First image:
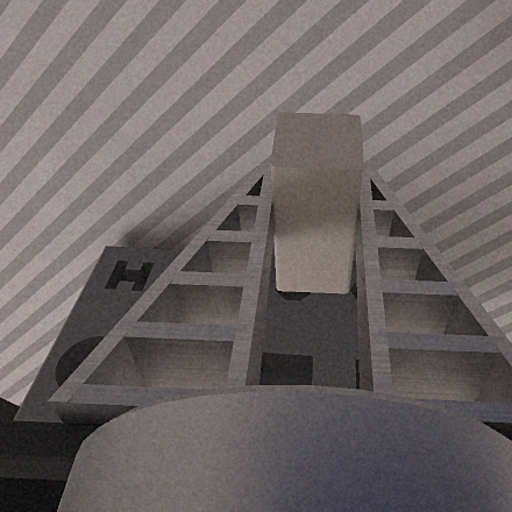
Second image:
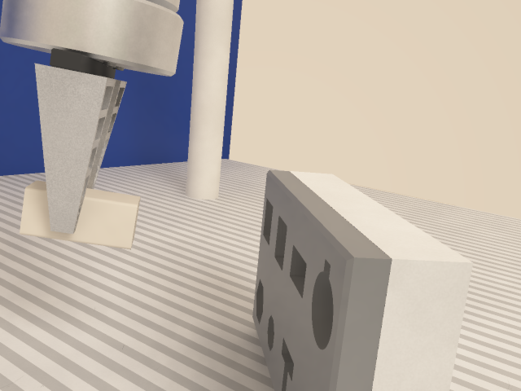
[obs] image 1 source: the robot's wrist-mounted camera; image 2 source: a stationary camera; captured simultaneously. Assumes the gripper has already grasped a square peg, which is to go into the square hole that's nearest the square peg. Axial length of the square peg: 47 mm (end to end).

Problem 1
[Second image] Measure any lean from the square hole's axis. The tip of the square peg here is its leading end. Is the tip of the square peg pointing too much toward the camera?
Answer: No
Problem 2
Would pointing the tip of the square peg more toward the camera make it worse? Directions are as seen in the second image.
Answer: No
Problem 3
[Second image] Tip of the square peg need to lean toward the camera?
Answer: Yes
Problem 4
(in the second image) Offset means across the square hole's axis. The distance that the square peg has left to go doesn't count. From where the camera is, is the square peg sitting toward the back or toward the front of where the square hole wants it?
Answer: back
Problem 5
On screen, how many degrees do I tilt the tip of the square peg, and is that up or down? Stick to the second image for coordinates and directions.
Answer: 5°, up
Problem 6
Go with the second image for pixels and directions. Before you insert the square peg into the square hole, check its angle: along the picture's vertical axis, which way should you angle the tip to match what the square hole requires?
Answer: Up
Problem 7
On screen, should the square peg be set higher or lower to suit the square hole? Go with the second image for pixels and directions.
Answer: lower
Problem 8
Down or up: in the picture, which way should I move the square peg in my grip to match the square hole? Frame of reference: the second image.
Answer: down
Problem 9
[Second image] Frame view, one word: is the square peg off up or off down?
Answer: up
